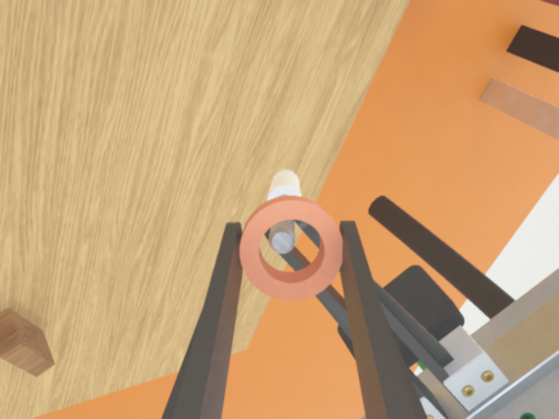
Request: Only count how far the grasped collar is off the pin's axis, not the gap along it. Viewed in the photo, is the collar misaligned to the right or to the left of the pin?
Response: Right
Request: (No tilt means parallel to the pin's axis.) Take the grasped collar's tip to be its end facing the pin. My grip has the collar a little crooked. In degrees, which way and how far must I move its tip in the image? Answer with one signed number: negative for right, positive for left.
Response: -3°
